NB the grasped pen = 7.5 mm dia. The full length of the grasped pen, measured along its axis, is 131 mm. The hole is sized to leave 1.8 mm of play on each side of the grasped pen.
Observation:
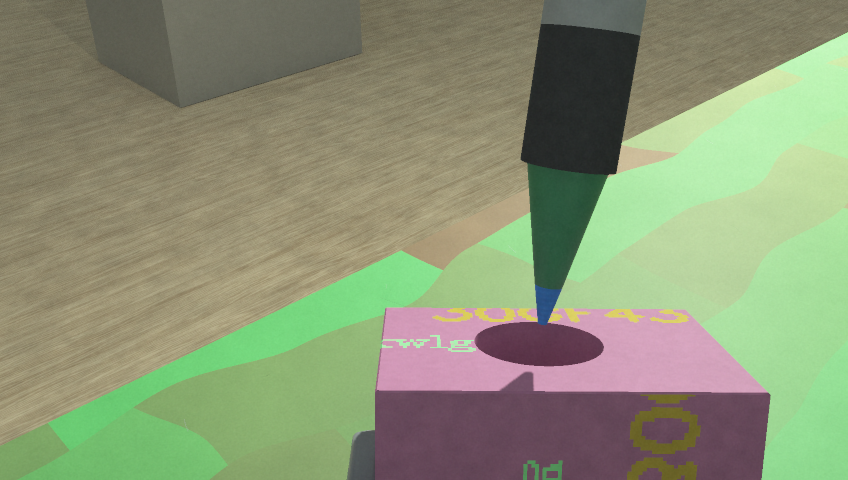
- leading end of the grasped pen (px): [542, 323]
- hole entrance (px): [538, 342]
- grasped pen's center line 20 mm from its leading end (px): [582, 76]
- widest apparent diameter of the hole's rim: 129 px
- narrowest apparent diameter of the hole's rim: 44 px
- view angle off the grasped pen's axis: 73 degrees
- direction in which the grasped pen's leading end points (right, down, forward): [-0.12, 0.97, 0.22]
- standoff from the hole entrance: 3 mm
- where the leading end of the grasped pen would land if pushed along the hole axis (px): [540, 359]
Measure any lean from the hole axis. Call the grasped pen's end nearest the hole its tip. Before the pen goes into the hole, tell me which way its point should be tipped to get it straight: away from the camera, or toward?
Away
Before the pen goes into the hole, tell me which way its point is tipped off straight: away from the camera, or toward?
Toward
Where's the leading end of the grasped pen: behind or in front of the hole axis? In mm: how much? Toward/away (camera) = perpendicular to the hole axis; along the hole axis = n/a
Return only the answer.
in front, 4 mm
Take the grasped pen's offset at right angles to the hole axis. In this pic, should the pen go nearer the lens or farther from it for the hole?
Farther
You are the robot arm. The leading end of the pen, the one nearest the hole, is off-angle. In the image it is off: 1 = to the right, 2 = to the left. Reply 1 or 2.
2
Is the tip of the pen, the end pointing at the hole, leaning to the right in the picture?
No
